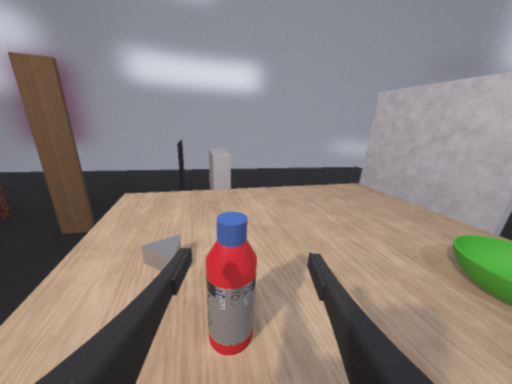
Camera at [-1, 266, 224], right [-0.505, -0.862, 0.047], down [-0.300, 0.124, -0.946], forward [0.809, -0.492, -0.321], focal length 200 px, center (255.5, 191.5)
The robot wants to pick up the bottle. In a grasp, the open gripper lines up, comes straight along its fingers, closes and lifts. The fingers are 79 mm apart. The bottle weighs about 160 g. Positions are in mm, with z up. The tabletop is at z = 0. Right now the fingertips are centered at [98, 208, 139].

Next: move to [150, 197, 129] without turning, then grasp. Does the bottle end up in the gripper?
Yes.

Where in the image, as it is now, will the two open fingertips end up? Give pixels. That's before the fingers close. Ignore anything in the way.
[190, 229] and [275, 232]

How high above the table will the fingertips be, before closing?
129 mm

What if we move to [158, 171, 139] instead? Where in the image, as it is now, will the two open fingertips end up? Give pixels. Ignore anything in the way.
[214, 211] and [292, 214]

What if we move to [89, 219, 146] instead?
[176, 257] and [306, 263]

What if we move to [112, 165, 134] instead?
[239, 235] and [331, 239]

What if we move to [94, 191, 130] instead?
[218, 261] and [327, 266]
